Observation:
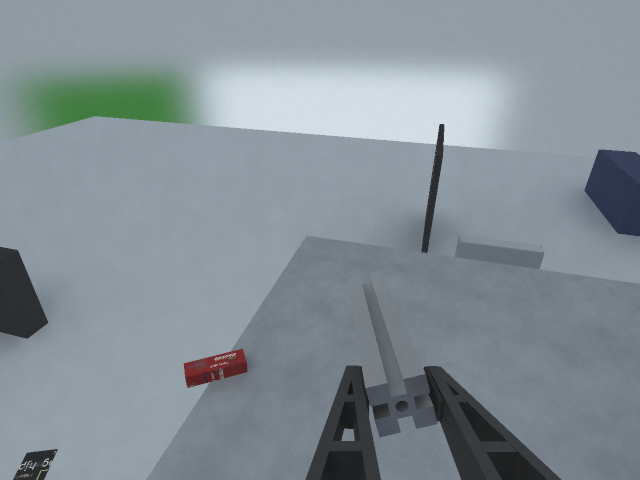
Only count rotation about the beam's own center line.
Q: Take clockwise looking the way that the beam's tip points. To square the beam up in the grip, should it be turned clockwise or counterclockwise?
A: Clockwise
